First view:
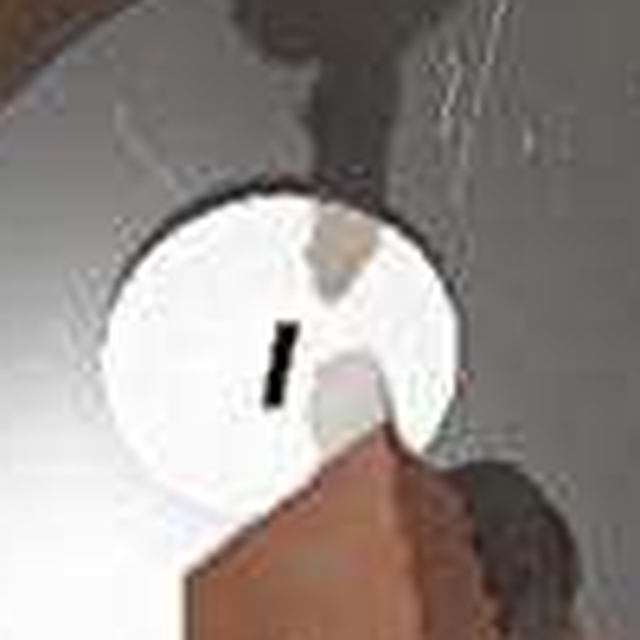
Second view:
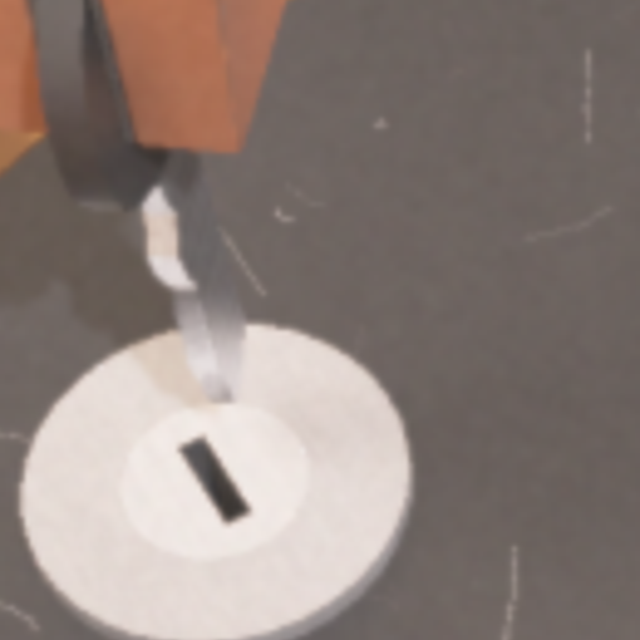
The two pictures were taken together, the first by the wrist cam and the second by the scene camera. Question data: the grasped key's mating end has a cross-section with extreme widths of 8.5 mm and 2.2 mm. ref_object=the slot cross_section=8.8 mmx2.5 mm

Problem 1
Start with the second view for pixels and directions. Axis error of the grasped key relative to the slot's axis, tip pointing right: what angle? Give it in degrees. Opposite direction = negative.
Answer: 1.5

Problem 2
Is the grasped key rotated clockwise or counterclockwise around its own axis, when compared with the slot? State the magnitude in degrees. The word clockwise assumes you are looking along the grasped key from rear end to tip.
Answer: 39.6 degrees clockwise

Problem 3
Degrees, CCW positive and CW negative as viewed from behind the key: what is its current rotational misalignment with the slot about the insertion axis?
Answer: -39.6°

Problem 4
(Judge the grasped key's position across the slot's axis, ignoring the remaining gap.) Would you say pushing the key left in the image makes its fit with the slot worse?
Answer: No

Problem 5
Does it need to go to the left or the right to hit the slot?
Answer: left

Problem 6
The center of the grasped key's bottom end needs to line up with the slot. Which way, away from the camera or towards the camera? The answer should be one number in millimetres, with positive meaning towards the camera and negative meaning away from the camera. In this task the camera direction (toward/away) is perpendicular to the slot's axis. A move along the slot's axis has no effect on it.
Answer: 3.6

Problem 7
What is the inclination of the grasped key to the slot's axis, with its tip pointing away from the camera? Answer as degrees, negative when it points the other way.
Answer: -2.2
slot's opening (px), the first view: (279, 365)
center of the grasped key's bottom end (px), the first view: (330, 370)
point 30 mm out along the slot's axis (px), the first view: (307, 544)
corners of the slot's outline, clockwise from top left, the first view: (275, 317), (304, 320), (284, 413), (256, 409)
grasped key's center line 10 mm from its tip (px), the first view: (341, 420)
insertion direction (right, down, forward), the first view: [0.03, -0.52, 0.85]
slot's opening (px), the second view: (214, 480)
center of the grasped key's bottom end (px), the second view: (225, 390)
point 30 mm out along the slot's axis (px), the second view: (155, 239)
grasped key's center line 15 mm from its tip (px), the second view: (190, 264)
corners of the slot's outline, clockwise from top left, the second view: (175, 447), (204, 433), (254, 513), (225, 527)
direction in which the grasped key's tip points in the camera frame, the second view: [0.11, 0.55, 0.83]
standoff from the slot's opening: 6.0 mm
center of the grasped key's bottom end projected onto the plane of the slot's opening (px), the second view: (236, 435)
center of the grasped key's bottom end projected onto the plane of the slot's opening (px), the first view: (324, 340)
